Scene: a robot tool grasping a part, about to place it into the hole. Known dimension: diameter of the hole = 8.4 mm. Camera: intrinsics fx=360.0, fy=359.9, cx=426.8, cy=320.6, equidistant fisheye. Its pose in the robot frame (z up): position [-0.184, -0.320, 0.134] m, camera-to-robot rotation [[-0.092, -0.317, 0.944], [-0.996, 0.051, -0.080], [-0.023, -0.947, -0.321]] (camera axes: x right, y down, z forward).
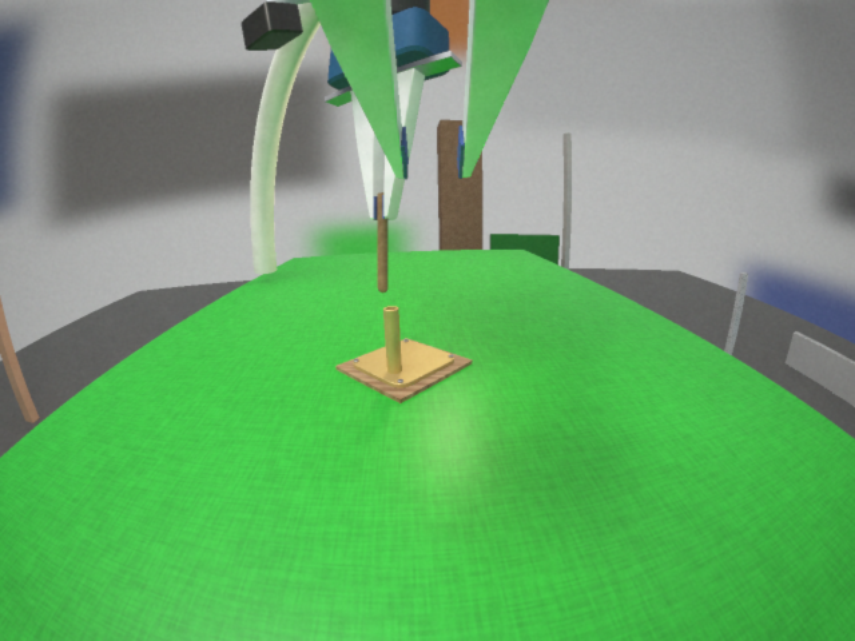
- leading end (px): [383, 292]
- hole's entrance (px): [390, 308]
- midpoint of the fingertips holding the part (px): [383, 219]
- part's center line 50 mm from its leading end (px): [382, 228]
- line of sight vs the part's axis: 85 degrees
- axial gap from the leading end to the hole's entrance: 11 mm
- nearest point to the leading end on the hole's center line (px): [390, 295]
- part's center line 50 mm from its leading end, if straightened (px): [379, 228]
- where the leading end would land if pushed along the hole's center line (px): [383, 305]
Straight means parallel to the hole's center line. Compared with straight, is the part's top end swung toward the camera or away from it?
The top end is swung away from the camera.
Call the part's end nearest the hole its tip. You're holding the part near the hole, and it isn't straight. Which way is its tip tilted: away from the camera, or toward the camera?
toward
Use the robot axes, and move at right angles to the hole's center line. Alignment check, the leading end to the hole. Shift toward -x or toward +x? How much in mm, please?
Hard to tell from this view: probably between 18 mm -x and 3 mm -x. I'd look again from closer, or from another side.
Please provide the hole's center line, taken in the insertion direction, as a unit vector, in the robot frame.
[0.00, 0.00, -1.00]
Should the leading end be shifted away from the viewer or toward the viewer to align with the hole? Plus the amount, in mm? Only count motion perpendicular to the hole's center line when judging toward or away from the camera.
Unclear from this view: somewhere between 19 mm toward and 3 mm toward. I'd look again from closer, or from another side.
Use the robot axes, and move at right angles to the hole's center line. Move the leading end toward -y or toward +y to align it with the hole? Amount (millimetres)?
-y, 6 mm
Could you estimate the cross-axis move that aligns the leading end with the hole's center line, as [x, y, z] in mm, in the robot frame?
[-8.1, -5.7, 0.0]
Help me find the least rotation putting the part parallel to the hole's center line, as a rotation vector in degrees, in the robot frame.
[-2, -9, 0]
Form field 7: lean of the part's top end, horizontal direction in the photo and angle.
Right, 2°
